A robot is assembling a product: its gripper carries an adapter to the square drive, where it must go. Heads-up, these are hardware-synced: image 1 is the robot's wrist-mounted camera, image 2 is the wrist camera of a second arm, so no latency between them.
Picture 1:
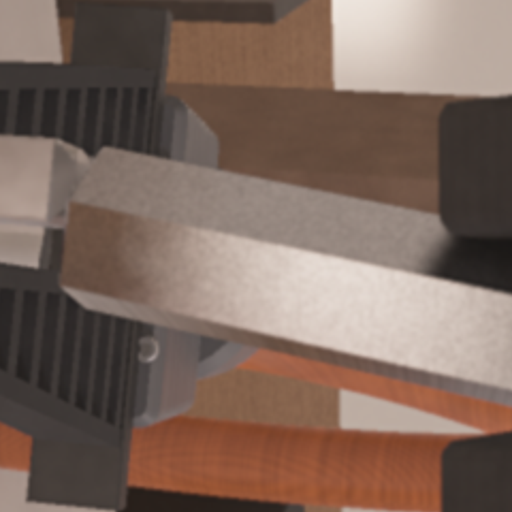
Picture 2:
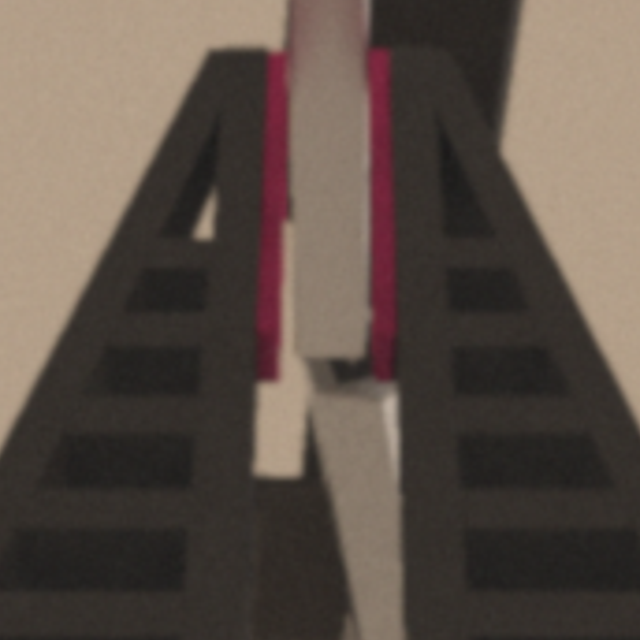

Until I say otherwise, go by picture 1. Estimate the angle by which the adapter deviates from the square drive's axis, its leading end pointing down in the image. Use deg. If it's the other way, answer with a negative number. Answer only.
-7.3
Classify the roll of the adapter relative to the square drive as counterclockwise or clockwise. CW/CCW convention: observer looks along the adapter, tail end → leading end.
clockwise
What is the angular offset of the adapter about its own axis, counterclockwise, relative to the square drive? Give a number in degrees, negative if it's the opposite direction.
-13.4
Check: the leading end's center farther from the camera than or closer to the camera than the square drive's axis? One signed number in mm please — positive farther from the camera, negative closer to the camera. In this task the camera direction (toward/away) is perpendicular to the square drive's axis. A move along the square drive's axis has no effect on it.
-0.3
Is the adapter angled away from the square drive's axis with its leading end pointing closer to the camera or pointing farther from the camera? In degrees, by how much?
0.7 deg farther
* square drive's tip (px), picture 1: x=82, y=186
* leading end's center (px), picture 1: x=91, y=228
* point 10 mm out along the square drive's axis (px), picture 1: x=207, y=196
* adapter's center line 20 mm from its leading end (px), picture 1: x=342, y=283
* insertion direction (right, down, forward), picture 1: [-0.98, -0.08, 0.16]
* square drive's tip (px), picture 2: x=329, y=342
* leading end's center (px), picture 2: x=364, y=350
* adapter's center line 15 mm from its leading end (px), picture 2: x=383, y=461
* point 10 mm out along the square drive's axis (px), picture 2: x=330, y=418
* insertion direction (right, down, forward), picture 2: [0.00, -0.77, -0.64]
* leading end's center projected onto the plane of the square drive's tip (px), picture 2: x=364, y=342
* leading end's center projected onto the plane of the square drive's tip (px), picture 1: x=78, y=227
